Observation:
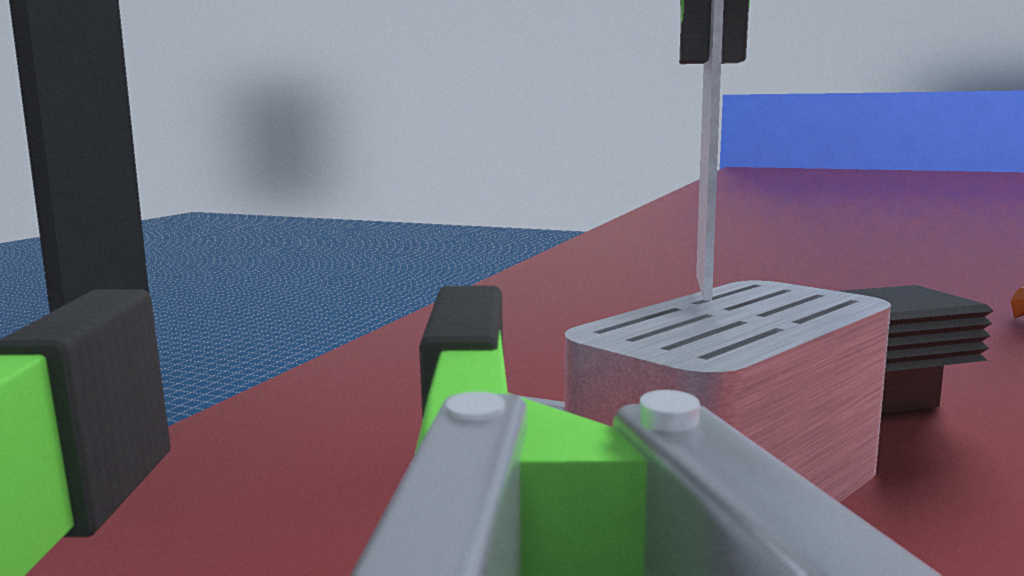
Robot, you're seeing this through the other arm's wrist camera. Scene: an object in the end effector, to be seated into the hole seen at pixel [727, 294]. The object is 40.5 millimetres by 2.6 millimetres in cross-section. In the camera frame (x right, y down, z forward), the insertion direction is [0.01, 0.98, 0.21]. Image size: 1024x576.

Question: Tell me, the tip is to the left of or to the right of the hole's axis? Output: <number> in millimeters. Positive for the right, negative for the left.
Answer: -8.1
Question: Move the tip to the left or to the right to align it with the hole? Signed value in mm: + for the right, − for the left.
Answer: 8.1
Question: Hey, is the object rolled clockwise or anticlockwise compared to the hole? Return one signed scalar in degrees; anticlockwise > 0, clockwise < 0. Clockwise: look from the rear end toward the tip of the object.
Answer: 37
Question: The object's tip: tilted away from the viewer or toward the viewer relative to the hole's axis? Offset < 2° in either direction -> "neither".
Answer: neither
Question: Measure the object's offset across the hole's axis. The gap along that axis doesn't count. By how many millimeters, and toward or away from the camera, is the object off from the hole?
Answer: 11.2 mm toward the camera.
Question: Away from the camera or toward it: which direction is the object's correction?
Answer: Away from the camera.
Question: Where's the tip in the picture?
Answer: (703, 287)
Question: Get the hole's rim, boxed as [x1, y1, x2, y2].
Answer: [690, 284, 762, 304]
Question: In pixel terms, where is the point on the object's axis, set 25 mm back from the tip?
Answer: (706, 212)
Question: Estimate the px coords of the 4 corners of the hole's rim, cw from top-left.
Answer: (690, 303), (754, 284), (762, 285), (698, 304)
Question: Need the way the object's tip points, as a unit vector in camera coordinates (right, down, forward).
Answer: [0.01, 0.98, 0.20]
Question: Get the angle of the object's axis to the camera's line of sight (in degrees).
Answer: 79°
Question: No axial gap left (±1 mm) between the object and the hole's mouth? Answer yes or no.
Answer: no
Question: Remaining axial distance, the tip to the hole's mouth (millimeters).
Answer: 4.3 mm
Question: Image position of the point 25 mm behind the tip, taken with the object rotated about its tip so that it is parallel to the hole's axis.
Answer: (706, 212)
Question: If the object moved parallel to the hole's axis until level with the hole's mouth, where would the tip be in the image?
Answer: (703, 300)
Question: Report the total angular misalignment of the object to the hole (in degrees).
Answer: 1°
